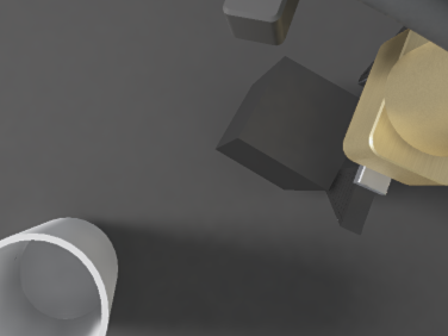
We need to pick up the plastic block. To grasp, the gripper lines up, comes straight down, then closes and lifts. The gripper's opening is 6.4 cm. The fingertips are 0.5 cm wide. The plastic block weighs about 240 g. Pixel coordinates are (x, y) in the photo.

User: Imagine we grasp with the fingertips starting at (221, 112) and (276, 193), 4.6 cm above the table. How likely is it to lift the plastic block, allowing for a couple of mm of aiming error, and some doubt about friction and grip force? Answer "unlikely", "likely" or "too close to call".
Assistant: unlikely
